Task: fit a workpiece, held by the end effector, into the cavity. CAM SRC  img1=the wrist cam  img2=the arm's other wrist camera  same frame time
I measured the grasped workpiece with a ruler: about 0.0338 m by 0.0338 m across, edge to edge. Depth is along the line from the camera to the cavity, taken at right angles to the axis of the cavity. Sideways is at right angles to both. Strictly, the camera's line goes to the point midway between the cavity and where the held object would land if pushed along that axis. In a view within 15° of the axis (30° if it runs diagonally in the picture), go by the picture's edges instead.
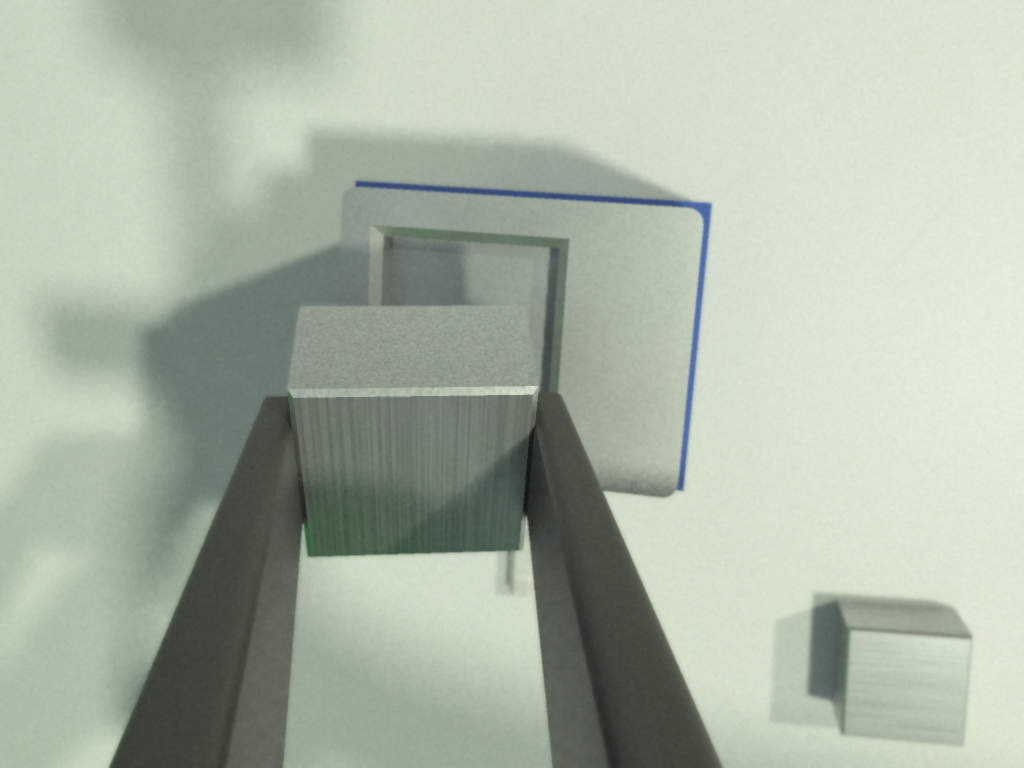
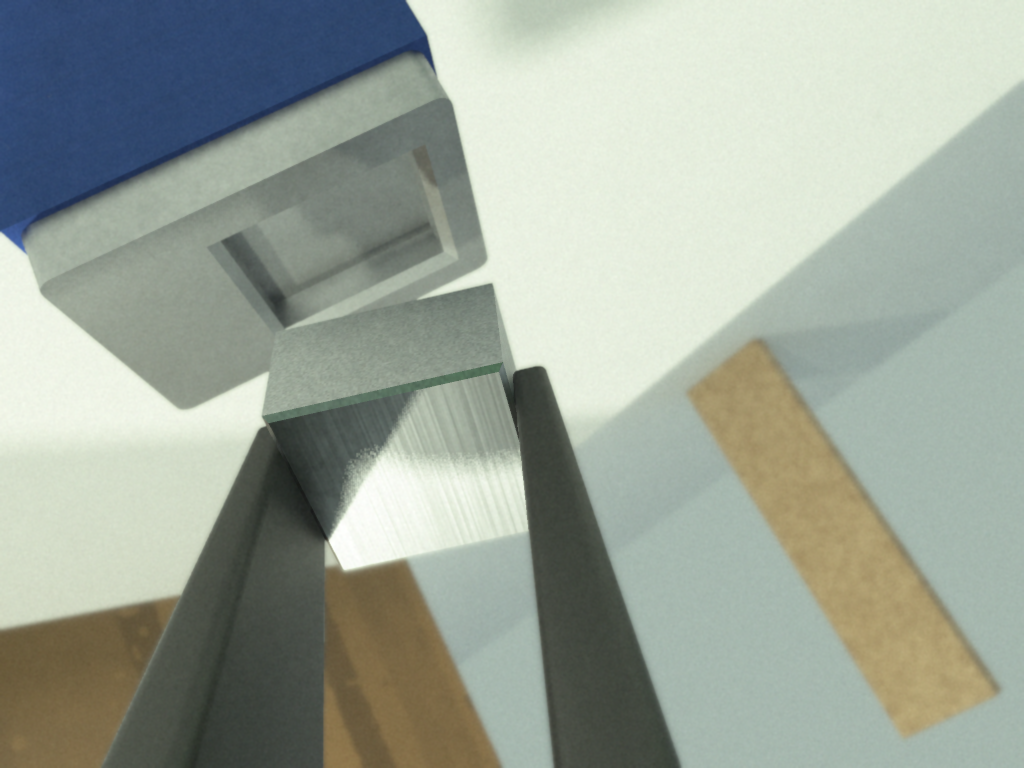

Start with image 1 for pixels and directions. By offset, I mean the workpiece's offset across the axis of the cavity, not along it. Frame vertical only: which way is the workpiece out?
Toward the bottom
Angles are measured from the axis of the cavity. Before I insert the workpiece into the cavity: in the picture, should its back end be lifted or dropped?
Lifted
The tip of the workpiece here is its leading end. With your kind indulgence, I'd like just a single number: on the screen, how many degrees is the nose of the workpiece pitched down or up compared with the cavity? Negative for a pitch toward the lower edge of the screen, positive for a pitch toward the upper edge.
+33.2°
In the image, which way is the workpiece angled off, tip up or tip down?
Tip up
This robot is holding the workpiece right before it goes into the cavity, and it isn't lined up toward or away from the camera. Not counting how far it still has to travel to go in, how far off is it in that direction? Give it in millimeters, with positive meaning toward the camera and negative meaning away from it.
-3 mm
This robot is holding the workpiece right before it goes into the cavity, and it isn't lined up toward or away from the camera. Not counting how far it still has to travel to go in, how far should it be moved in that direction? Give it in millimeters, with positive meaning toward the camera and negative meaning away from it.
+3 mm
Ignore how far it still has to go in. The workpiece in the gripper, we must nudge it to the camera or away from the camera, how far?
To the camera, 3 mm.
